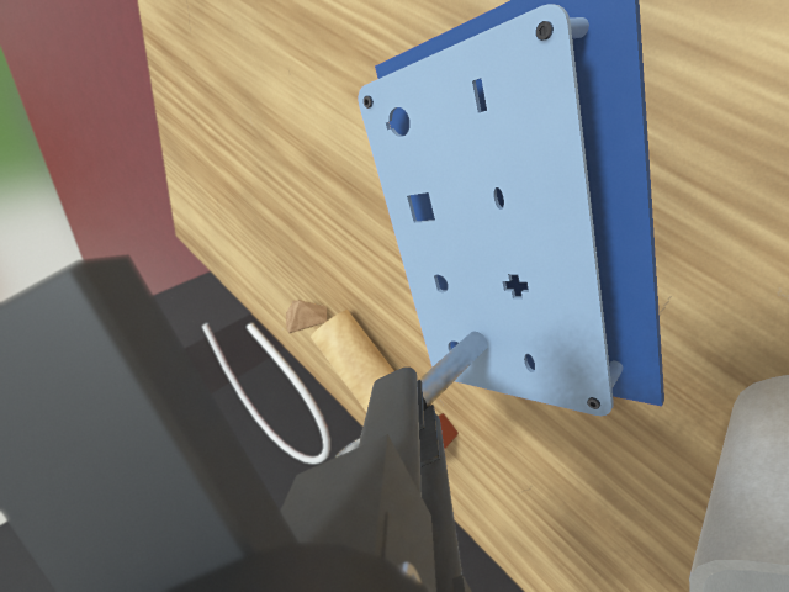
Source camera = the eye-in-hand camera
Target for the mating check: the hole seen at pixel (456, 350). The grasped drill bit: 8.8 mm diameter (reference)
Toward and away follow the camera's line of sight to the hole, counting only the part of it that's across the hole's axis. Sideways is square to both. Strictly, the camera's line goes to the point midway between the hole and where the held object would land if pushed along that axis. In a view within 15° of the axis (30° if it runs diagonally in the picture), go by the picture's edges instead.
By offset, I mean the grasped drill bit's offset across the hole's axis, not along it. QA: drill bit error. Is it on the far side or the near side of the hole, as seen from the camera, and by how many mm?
Near side, 15 mm

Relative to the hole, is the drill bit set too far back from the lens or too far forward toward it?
Too far forward toward the lens, 15 mm.

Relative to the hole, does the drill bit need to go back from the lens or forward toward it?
Back from the lens, 15 mm.
